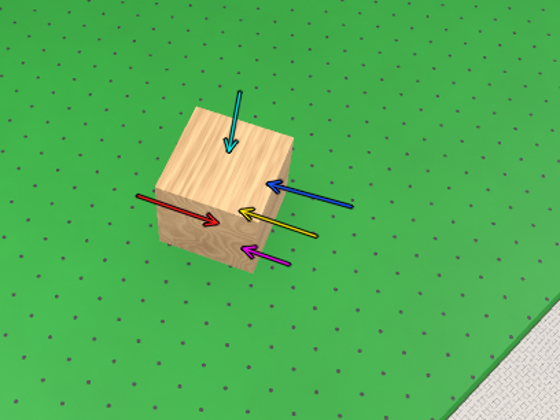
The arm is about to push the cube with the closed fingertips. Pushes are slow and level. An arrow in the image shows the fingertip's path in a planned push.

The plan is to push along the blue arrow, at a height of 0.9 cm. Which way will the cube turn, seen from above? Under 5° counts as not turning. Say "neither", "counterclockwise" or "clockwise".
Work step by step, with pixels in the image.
The push goes from (351, 206) to (268, 183).
In the image, it goes mostly left.
The center of mass is at (224, 190). Projected to the push's height, it's at (224, 209).
The push's line passes above the center of mass.
Pushing left, above the center of mass, turns it counterclockwise.
Answer: counterclockwise
